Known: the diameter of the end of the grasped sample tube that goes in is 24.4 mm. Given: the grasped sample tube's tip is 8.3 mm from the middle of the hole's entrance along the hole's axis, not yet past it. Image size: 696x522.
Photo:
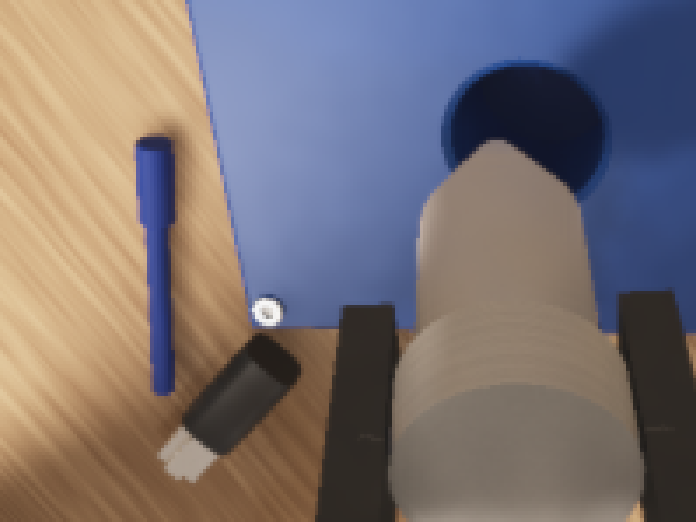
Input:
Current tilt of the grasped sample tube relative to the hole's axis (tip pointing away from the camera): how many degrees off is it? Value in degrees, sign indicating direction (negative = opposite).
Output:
-4

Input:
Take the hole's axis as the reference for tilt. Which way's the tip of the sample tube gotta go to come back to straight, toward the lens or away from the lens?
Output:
Away

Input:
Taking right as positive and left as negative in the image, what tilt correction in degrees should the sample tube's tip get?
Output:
13°

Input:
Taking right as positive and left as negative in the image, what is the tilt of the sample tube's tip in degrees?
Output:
-13°
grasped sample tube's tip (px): [495, 155]
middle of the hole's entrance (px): [524, 140]
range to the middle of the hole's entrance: 20.5 cm
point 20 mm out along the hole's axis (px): [506, 188]
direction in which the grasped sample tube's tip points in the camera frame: [0.08, -0.56, 0.82]
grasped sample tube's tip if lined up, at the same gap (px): [517, 159]
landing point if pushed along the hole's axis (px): [503, 137]
